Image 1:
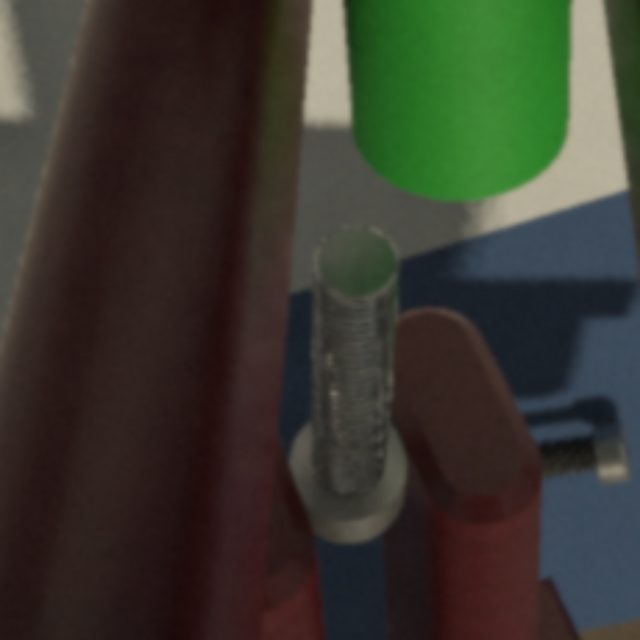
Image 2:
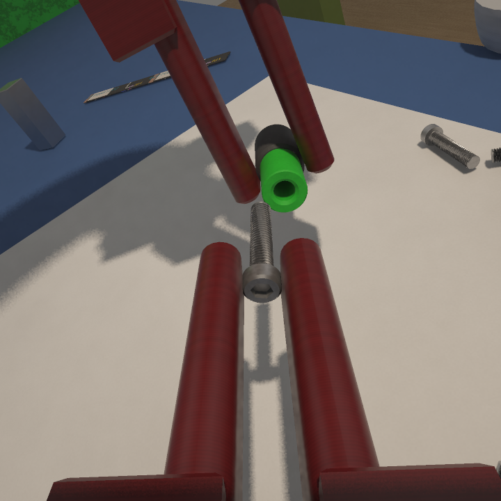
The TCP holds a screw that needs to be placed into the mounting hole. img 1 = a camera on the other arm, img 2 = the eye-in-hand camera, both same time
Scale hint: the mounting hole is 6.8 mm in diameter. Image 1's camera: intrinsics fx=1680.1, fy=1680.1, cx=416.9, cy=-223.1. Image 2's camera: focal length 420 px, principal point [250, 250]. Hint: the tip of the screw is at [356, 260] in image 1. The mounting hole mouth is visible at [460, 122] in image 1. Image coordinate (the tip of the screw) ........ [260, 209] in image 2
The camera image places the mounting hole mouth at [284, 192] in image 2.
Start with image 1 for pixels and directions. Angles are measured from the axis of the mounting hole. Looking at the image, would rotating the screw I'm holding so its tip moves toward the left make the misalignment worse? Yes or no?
No

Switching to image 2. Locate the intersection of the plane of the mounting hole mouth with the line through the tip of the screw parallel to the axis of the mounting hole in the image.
[259, 194]

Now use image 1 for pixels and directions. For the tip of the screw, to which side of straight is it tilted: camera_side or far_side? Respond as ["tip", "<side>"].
["tip", "camera_side"]

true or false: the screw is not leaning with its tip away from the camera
true

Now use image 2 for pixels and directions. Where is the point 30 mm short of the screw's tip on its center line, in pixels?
[261, 282]

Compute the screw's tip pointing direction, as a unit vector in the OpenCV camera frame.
[0.01, -0.65, 0.76]

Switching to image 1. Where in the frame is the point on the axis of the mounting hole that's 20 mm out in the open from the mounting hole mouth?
[465, 322]

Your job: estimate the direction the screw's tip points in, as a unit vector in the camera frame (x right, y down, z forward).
[0.05, -0.75, -0.66]

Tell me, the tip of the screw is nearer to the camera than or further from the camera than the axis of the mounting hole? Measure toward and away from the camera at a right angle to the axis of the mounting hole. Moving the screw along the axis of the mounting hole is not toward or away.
Nearer

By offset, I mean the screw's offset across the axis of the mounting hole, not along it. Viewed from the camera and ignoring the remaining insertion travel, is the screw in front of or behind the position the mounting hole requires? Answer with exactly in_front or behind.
in_front

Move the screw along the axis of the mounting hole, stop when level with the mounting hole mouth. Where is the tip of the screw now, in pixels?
[348, 151]

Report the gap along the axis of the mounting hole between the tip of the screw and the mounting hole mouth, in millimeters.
10.4 mm

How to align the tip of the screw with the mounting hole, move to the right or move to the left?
Right

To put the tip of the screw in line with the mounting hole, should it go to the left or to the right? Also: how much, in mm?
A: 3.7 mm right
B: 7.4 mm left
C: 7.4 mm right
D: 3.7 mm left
C

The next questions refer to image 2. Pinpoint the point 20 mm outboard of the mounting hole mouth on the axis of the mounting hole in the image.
[290, 222]

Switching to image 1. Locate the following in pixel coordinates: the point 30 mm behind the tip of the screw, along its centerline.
[348, 473]
